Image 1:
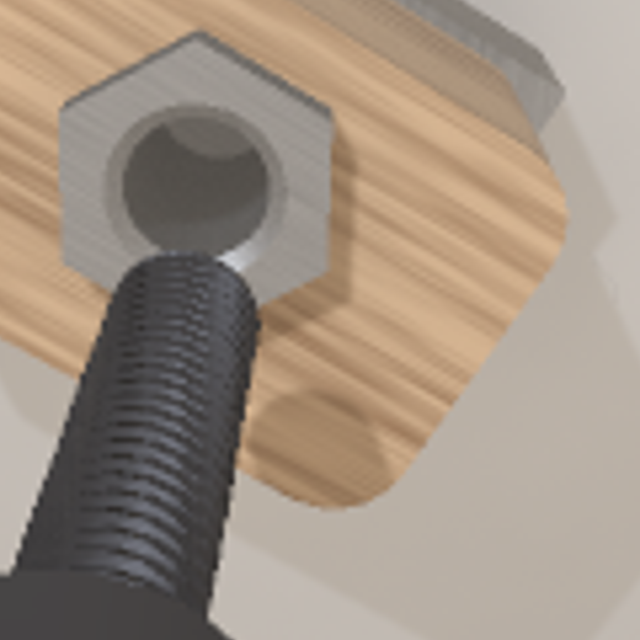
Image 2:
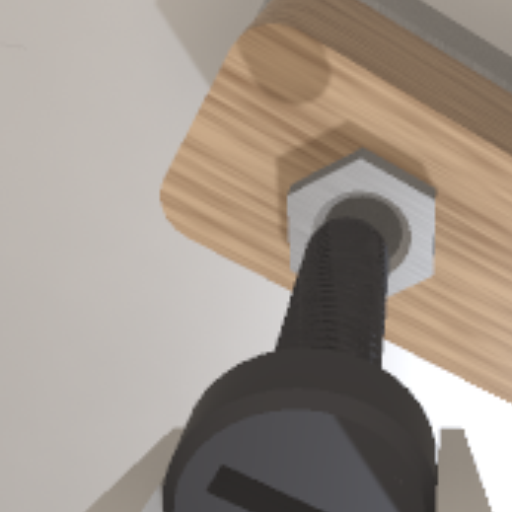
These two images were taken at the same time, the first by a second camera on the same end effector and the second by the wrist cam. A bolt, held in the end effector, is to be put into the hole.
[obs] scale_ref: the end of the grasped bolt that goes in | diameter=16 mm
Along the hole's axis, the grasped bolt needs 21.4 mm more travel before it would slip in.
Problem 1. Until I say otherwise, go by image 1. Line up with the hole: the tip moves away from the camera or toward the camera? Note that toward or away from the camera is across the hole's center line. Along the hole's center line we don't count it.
Toward
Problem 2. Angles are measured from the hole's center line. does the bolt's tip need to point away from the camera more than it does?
yes
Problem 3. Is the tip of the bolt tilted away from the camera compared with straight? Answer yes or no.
no
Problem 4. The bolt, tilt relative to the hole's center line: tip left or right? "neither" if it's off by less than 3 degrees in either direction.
neither
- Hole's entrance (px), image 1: (195, 194)
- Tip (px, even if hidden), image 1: (185, 315)
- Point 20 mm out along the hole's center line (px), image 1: (181, 249)
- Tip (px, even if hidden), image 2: (347, 254)
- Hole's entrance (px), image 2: (361, 236)
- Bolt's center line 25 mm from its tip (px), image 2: (337, 311)
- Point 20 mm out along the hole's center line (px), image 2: (352, 282)
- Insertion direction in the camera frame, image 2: [0.00, -0.45, 0.89]
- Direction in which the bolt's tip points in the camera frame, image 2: [-0.04, -0.36, 0.93]
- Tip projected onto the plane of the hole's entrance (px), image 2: (358, 208)
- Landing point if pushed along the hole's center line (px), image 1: (199, 249)
